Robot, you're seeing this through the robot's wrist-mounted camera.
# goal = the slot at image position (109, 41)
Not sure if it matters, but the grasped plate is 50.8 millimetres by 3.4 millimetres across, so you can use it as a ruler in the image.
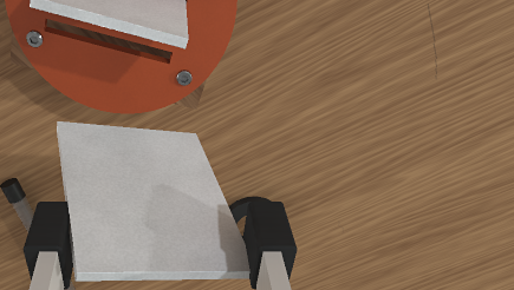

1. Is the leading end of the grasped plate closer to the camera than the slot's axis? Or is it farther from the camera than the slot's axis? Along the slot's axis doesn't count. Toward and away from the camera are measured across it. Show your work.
Leading end at (129, 131), slot at (109, 41)
Gap along the axis ≈ 46.9 mm
Pushed straight in, it lands at (135, 74)
Its miss has a component of 25.8 px farther from the camera
Scale that way ≈ 2.32 px/mm
Offset = 25.8 / 2.32 = 11.1 mm
=> farther
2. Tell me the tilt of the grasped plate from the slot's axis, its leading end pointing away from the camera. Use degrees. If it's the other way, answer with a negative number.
-2
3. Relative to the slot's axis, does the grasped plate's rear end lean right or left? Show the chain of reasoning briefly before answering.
Leading end at (129, 131)
50 mm back along its center line: (157, 230)
If it were straight, that would be at (118, 223)
The difference has a component of 41.1 px right
At about 3.47 px/mm, that's 41.1 / 3.47 = 11.8 mm
Its rear end leans asin(11.8 / 50) = 14° that way, so its leading end points left
=> right
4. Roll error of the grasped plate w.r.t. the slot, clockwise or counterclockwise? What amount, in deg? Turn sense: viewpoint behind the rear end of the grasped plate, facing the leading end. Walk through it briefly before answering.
Across its leading end, its midline runs from (57, 125) to (194, 137)
Matched to the slot, that would run from (57, 124) to (194, 138)
So it's rolled about 1° counterclockwise
=> 1° counterclockwise
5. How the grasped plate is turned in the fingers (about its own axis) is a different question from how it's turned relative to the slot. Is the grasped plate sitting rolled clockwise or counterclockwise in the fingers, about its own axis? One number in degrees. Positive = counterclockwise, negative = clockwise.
-14
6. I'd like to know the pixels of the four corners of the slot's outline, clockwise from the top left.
(45, 18), (172, 52), (169, 64), (44, 31)
